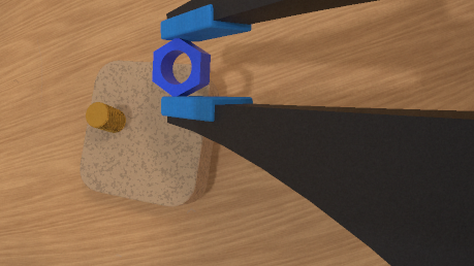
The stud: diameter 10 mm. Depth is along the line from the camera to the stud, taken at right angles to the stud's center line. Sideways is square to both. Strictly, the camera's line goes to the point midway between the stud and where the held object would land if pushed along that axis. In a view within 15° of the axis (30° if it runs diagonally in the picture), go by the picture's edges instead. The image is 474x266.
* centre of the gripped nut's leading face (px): x=187, y=68
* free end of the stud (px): x=96, y=114
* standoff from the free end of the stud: 8.4 mm
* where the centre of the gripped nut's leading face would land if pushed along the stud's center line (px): x=193, y=75
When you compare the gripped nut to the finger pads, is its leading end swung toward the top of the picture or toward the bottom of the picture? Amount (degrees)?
0°
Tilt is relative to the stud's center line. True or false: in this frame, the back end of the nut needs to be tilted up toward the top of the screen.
True
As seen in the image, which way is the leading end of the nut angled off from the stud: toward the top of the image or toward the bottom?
top
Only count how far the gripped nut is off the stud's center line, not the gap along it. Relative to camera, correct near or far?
Far
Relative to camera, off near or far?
Near
